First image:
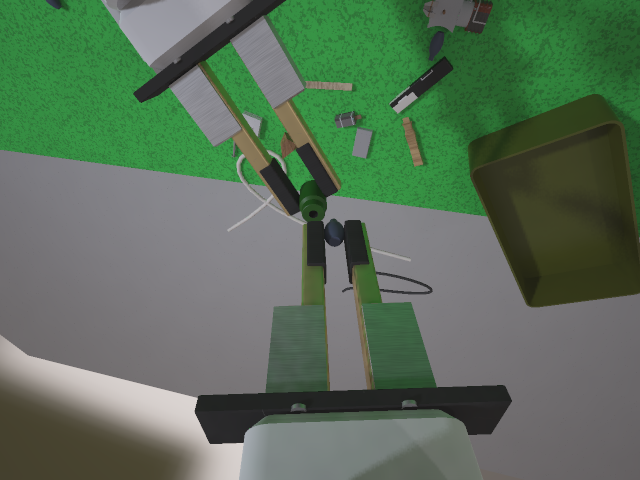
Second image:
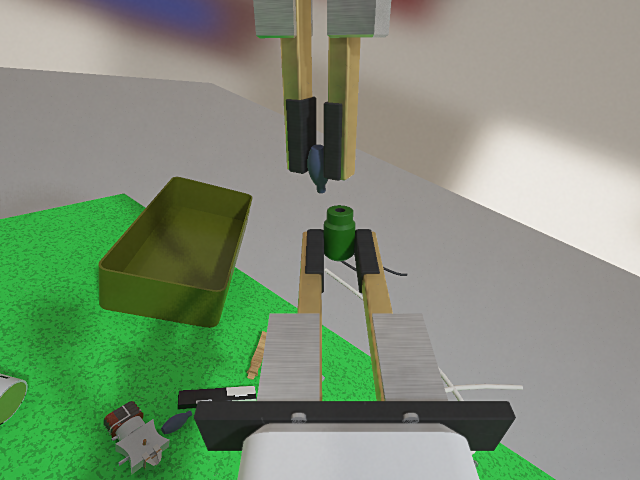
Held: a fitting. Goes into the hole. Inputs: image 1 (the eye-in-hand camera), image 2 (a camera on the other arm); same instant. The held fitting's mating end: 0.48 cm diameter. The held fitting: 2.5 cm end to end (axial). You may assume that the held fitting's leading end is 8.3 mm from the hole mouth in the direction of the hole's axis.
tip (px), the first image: (333, 222)
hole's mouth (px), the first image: (313, 214)
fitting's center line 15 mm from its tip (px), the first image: (334, 233)
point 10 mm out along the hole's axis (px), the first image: (313, 224)
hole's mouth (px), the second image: (340, 210)
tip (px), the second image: (321, 191)
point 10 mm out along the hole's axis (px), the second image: (340, 192)
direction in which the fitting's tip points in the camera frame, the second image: [0.08, 0.76, 0.65]
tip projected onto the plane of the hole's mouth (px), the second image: (321, 205)
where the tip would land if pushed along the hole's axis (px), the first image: (332, 214)
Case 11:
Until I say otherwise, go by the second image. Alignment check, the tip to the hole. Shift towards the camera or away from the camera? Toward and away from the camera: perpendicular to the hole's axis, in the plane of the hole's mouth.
towards
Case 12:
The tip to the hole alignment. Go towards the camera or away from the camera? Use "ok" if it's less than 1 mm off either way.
towards
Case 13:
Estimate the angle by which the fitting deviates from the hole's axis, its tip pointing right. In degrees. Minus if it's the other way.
4
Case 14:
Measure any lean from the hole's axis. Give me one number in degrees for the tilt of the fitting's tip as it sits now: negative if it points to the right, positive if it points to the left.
-4°
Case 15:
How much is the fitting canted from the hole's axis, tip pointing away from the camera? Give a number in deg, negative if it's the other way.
12
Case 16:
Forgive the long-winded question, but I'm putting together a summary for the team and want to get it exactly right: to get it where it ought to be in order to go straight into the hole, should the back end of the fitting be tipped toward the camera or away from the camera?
Away
